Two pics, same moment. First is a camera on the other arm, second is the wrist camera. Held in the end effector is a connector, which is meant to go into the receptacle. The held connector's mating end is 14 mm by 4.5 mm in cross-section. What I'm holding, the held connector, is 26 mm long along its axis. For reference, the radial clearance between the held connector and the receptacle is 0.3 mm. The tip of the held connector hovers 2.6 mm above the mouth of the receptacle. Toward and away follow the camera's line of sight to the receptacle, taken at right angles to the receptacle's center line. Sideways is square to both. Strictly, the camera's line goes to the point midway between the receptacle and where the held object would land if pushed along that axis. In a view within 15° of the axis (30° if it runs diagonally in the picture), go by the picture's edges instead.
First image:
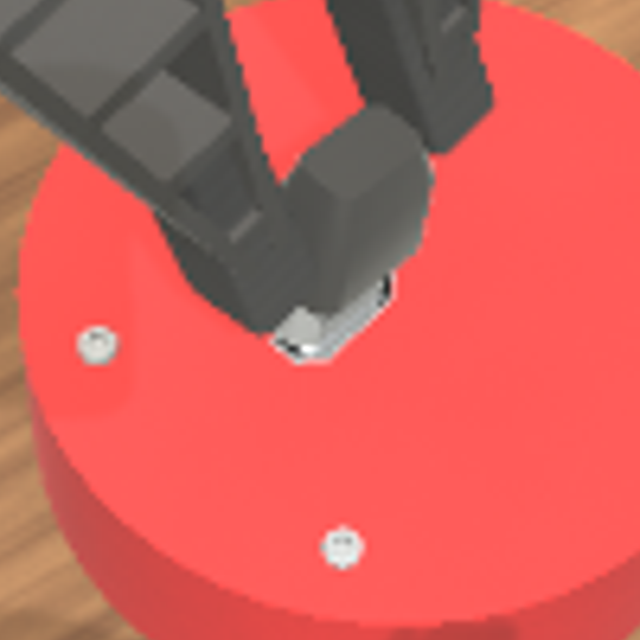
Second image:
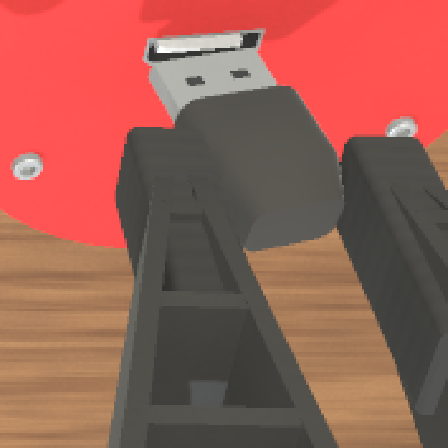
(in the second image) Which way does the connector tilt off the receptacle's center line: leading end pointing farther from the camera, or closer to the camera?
closer
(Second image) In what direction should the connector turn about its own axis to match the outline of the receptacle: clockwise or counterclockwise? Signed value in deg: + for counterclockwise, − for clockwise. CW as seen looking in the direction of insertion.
2
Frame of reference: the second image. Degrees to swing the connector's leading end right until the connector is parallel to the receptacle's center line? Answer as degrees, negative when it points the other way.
6
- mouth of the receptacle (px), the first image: (340, 312)
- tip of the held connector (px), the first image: (333, 307)
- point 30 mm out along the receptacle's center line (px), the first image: (350, 151)
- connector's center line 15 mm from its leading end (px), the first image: (348, 220)
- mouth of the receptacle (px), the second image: (202, 50)
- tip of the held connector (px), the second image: (198, 66)
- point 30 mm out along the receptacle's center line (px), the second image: (286, 237)
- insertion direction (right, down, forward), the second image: [-0.19, -0.71, 0.68]
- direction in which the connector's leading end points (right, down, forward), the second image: [-0.29, -0.69, 0.66]
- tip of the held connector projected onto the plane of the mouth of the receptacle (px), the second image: (192, 51)
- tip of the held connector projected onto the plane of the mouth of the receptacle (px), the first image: (332, 320)
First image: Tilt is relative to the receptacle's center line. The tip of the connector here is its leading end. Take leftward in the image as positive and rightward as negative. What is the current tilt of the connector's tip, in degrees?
4°
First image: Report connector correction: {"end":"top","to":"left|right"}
{"end":"top","to":"left"}
